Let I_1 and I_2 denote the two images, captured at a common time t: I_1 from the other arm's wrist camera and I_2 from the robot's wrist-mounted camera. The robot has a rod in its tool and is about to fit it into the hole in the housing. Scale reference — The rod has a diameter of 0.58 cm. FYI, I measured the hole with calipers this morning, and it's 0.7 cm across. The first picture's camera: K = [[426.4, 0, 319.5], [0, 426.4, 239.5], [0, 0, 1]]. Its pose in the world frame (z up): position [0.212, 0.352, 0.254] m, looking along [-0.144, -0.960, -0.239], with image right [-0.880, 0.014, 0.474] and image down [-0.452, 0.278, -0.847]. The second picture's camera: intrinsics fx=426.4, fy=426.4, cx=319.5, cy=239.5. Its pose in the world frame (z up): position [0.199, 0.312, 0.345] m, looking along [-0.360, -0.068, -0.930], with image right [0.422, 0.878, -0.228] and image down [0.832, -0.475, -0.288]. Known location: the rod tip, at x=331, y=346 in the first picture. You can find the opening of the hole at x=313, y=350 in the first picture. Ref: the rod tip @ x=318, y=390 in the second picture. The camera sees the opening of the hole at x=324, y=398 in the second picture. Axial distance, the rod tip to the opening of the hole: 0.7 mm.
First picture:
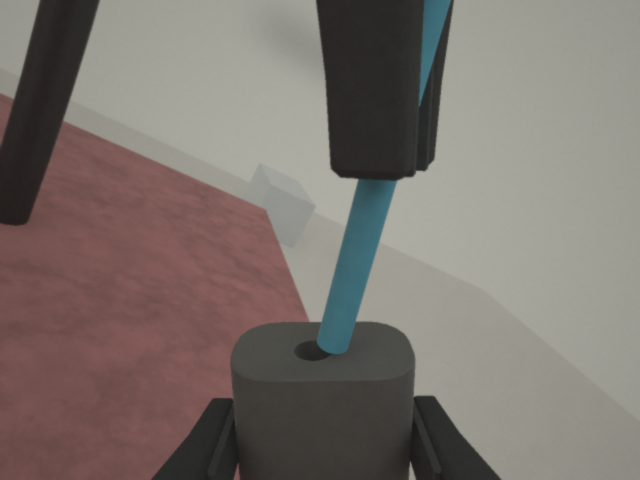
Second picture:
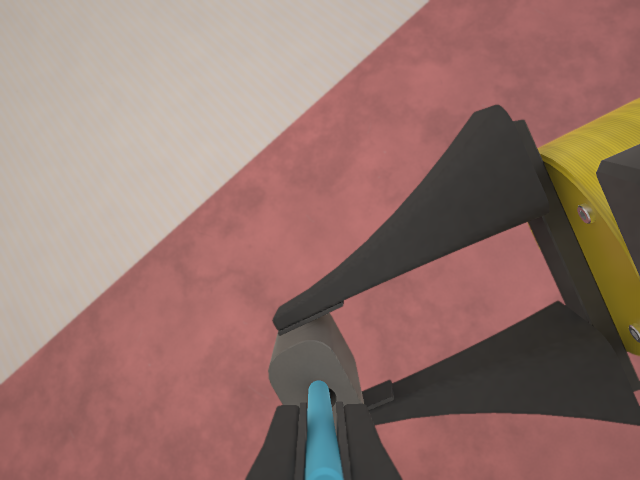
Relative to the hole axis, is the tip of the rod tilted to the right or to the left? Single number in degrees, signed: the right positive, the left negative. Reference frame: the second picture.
-1
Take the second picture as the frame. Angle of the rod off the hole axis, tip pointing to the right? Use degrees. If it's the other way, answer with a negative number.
-1
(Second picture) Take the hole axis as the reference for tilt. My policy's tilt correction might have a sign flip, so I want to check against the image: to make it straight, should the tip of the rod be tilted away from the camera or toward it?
The tip should be tilted toward the camera.
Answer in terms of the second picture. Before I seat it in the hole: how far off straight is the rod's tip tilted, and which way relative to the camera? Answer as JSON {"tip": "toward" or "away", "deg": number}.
{"tip": "away", "deg": 15}
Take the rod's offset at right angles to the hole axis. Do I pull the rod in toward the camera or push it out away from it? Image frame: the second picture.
Push it out away from the camera, 2.9 mm.
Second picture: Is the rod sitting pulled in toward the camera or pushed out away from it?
Pulled in toward the camera, 2.9 mm.
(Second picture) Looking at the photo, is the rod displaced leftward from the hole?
Yes
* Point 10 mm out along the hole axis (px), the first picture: x=312, y=299
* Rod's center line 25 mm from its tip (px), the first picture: x=366, y=221
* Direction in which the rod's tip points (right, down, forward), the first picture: [-0.21, 0.89, 0.40]
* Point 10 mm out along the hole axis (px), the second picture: x=324, y=418
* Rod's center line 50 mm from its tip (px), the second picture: x=323, y=463
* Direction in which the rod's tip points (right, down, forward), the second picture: [-0.02, 0.11, 0.99]
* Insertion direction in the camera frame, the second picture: [-0.01, -0.15, 0.99]
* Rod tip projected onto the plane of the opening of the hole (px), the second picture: x=318, y=389
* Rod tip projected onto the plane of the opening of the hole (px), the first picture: x=331, y=349
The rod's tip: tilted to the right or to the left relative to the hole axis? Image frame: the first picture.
Left
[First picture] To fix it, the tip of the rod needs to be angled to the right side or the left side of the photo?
It needs to be angled to the right side.
